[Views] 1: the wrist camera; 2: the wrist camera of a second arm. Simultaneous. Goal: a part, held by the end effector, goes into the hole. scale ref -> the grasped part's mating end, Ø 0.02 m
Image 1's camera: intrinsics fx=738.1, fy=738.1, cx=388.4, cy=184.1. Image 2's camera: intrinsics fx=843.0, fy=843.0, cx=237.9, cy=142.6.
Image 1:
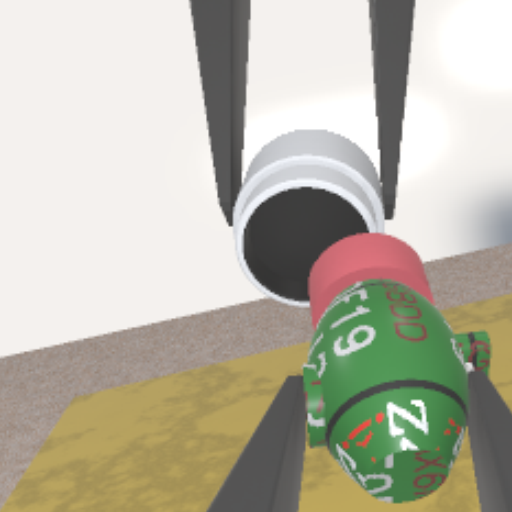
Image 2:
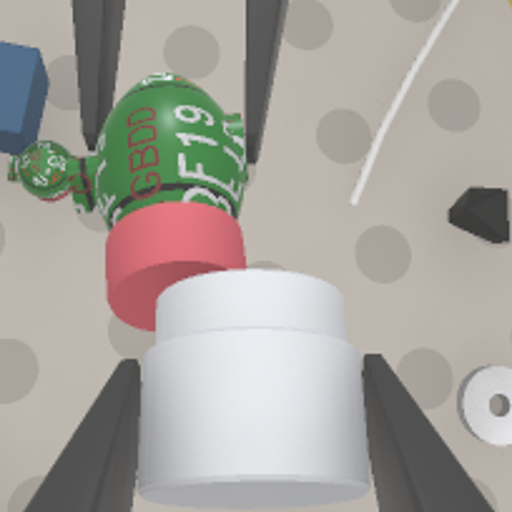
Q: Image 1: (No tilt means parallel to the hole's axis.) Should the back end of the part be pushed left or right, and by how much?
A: Left, 7°
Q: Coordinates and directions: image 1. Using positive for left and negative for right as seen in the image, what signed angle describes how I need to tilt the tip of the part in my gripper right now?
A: -7°
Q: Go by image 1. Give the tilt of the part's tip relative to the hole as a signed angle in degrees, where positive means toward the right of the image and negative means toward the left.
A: -7°
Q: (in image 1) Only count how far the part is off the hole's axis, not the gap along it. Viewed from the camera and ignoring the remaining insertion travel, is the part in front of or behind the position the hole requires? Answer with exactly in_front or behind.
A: behind
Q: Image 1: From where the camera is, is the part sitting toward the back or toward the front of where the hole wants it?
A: back
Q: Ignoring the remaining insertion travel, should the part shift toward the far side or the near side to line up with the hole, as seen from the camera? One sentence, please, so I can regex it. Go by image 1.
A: It should shift toward the near side.
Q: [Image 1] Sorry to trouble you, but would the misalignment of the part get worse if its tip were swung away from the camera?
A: No
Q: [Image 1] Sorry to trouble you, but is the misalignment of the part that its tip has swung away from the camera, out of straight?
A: No
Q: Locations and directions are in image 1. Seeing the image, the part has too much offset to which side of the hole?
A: The right
